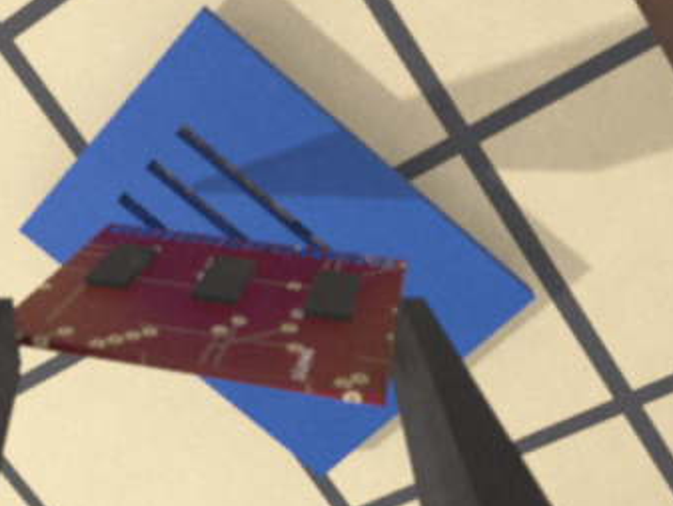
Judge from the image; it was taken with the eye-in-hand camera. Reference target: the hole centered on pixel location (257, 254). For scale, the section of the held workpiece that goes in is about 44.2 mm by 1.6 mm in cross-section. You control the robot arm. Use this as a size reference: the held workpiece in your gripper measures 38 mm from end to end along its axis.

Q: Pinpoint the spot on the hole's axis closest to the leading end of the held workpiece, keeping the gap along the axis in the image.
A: (249,282)
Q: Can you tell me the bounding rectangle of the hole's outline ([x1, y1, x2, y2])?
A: [144, 158, 367, 346]
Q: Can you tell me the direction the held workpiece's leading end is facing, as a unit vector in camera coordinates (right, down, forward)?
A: [0.26, -0.26, 0.93]
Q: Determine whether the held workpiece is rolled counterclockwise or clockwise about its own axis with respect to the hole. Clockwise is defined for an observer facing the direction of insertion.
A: Counterclockwise
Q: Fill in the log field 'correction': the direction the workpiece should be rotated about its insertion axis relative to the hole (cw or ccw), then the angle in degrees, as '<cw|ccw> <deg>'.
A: cw 38.5
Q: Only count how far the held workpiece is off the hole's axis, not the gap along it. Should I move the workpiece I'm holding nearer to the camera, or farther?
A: I should move it farther.
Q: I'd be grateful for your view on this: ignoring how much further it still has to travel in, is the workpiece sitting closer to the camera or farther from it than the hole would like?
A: closer
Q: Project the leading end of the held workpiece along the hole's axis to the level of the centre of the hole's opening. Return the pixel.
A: (260,218)
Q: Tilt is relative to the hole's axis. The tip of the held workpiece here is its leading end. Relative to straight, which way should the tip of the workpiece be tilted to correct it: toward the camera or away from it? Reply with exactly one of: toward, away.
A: toward
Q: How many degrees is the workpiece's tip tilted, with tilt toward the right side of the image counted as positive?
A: 6.4°
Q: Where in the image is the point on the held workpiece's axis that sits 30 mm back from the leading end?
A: (196,335)
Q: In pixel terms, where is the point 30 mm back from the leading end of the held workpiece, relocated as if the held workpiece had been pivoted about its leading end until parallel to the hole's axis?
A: (221,354)
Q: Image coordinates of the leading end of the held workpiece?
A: (252,245)
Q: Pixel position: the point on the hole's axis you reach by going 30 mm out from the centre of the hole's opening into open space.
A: (230,354)
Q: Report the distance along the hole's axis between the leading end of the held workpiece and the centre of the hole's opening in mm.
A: 9.9 mm
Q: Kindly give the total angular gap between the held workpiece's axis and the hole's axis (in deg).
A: 6.9°
